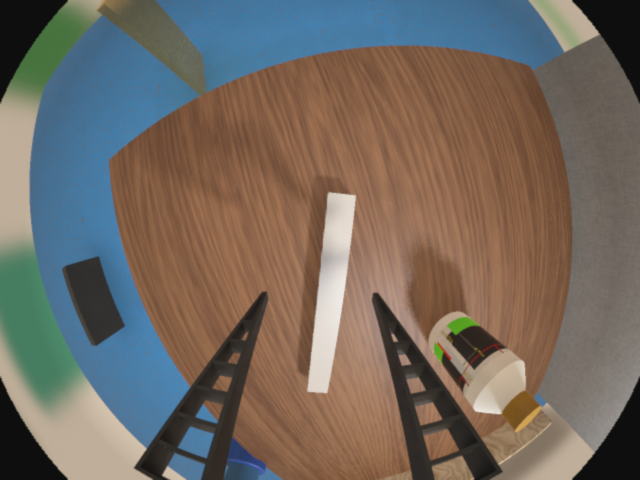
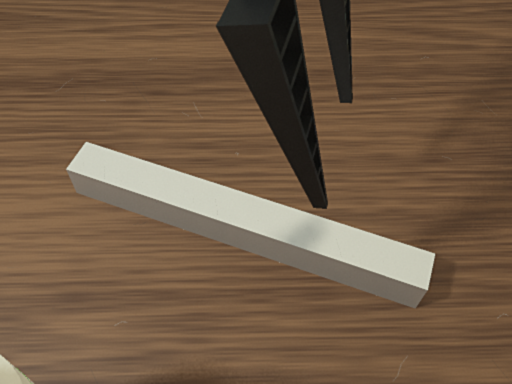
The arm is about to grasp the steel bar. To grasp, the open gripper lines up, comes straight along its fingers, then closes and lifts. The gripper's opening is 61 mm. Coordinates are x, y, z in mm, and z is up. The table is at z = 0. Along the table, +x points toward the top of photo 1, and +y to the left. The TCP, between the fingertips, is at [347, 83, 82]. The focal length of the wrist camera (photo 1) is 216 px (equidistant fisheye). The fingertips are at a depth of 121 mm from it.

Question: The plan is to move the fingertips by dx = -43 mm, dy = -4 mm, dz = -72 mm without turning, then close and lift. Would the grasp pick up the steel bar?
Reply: Yes.
